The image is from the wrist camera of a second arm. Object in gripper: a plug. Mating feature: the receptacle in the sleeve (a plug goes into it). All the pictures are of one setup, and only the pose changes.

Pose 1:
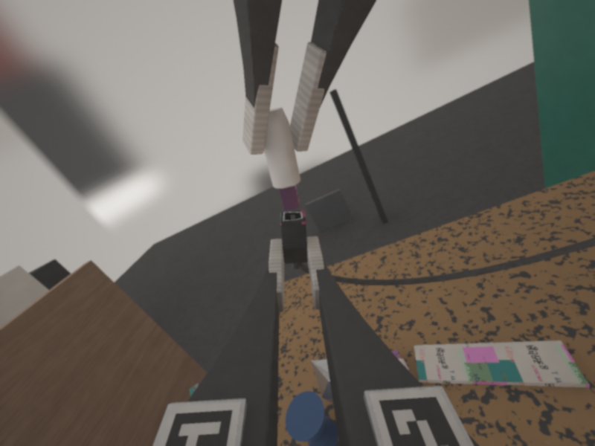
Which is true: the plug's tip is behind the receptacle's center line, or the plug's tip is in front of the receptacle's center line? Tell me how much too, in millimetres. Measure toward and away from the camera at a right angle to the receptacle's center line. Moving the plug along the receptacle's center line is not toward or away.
behind, 3.6 mm

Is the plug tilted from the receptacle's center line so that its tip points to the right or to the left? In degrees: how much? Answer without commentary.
right, 8°
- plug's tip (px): [292, 205]
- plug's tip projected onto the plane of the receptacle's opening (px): [292, 212]
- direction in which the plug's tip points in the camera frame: [0.20, 0.86, 0.47]

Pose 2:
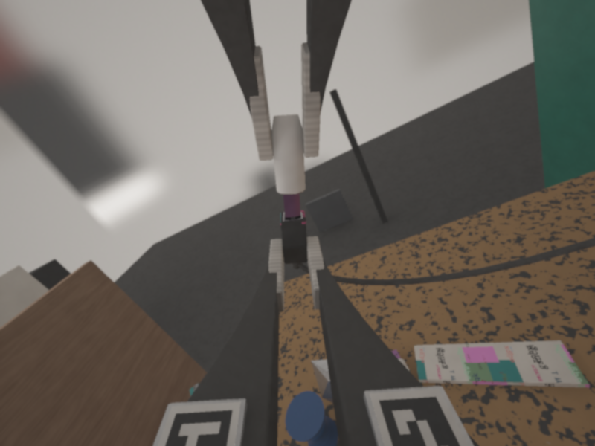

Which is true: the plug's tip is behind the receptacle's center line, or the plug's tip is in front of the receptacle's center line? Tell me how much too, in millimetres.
0.0 mm

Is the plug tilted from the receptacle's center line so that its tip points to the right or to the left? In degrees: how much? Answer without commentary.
0°

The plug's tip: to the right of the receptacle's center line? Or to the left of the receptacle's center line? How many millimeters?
0.0 mm
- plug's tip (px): [292, 213]
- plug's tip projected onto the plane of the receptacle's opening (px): [292, 215]
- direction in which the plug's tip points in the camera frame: [0.06, 0.90, 0.43]

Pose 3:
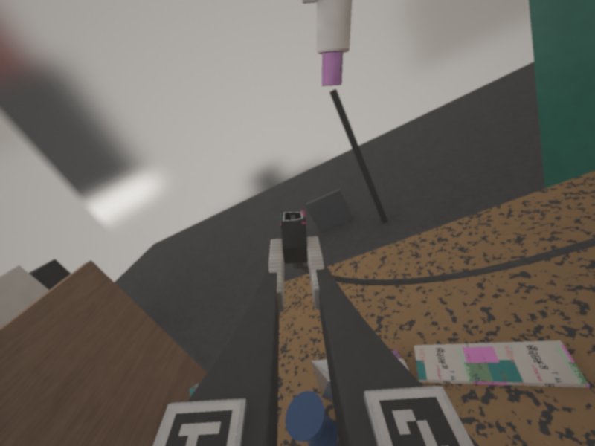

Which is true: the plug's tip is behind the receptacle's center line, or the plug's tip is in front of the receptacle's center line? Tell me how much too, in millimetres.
behind, 13.7 mm

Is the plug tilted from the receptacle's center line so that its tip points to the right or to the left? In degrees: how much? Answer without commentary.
left, 1°

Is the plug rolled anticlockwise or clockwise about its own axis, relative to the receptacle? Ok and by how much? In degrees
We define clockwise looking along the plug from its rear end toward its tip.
clockwise, 21°

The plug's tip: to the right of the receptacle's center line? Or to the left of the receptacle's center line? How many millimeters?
right, 19.6 mm
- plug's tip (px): [332, 85]
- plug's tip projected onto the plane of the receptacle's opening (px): [331, 203]
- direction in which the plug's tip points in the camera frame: [0.05, 0.88, 0.47]

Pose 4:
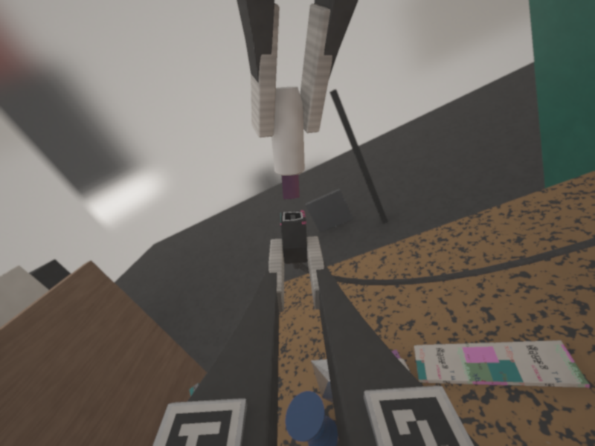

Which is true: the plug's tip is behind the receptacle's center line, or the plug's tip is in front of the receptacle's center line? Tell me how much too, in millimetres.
in front, 1.4 mm

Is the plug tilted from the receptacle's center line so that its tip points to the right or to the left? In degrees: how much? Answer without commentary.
0°

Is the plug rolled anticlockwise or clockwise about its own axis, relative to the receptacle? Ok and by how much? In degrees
clockwise, 1°

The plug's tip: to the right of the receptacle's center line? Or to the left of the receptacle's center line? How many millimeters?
0.0 mm
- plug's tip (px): [291, 195]
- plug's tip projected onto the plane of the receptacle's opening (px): [292, 217]
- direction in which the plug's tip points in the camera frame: [0.06, 0.85, 0.52]

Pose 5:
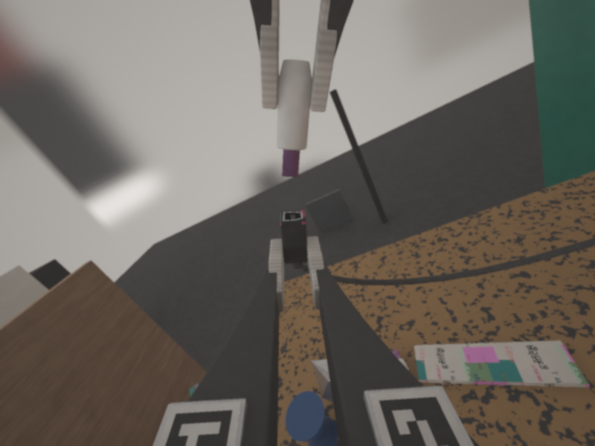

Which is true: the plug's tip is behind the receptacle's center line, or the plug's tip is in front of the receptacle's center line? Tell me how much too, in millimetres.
behind, 1.8 mm

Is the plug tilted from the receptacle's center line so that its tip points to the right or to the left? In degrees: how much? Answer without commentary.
left, 7°

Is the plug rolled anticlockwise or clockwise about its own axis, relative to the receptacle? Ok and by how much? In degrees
clockwise, 1°

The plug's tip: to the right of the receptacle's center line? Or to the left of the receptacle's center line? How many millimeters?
right, 0.1 mm
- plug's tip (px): [290, 174]
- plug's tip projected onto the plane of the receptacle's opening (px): [292, 214]
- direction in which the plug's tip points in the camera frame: [-0.06, 0.90, 0.44]

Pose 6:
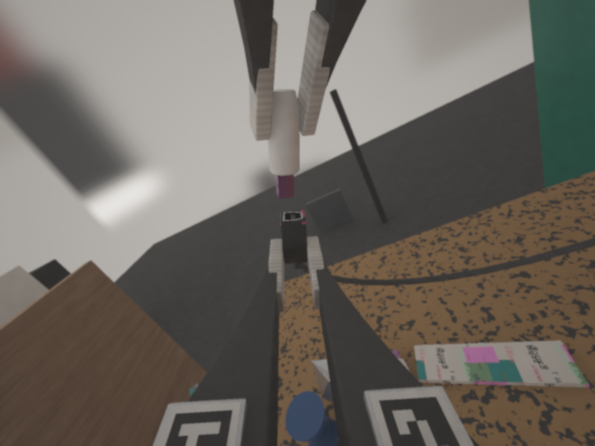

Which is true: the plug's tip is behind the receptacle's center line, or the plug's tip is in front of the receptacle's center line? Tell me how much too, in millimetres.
behind, 1.5 mm

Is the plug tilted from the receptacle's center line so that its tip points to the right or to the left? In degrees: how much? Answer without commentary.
left, 2°

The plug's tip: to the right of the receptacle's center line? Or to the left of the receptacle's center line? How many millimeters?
left, 2.8 mm
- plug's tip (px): [285, 194]
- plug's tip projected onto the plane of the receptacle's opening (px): [287, 215]
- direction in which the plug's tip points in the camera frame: [0.02, 0.85, 0.52]

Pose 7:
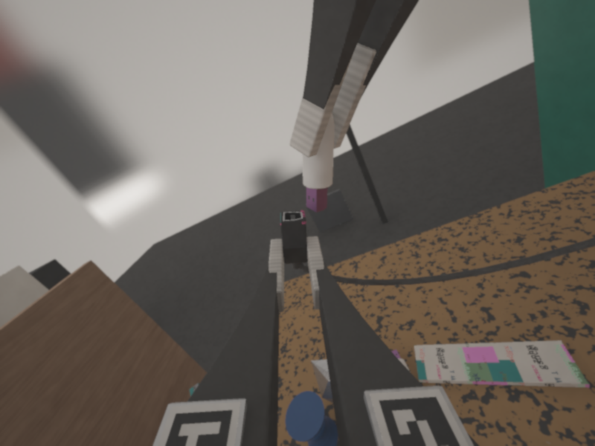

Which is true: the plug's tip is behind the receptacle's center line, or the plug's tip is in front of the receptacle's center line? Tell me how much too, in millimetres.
behind, 2.6 mm

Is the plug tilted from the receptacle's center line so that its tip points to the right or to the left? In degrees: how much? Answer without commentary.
left, 2°

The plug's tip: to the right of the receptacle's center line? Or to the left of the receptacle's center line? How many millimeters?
right, 12.0 mm
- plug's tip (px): [317, 207]
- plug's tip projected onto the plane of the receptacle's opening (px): [317, 212]
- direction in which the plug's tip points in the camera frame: [0.04, 0.89, 0.45]

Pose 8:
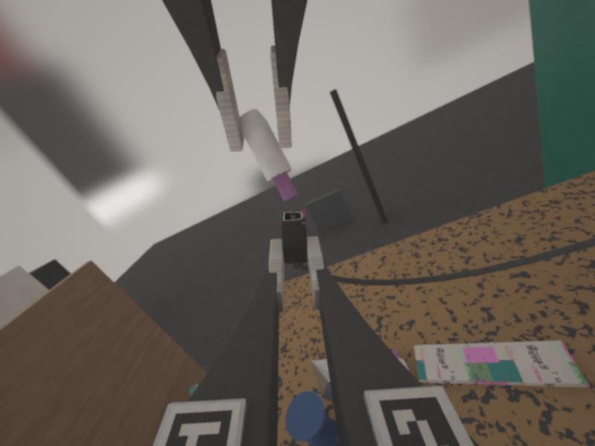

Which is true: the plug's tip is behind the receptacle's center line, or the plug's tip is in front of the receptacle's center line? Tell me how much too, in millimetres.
behind, 4.4 mm

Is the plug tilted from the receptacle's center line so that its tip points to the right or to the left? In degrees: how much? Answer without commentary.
right, 24°

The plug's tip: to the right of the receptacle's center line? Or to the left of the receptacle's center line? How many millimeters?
0.0 mm
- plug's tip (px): [291, 197]
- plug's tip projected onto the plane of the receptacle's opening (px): [292, 212]
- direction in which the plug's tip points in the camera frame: [0.46, 0.88, 0.08]
